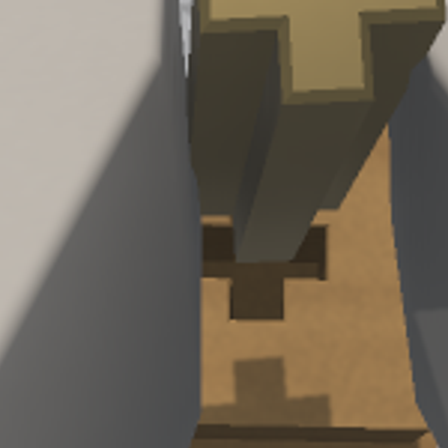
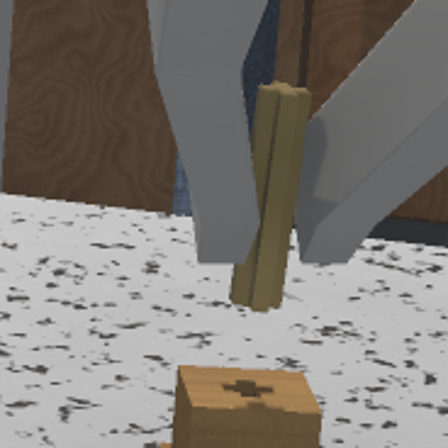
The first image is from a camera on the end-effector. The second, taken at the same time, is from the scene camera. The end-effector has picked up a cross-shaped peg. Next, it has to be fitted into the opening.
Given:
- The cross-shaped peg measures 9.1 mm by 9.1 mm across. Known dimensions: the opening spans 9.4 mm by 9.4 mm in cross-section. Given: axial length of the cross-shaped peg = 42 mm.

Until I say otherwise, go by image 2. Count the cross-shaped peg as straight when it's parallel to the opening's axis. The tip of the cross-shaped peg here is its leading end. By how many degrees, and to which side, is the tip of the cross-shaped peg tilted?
3° to the left
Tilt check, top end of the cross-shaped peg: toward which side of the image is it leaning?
Right
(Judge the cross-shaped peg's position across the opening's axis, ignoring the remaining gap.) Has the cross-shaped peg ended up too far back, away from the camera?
Yes
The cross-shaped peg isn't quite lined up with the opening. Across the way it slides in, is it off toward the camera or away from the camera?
away
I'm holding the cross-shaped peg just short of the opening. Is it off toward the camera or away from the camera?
It's off away from the camera.
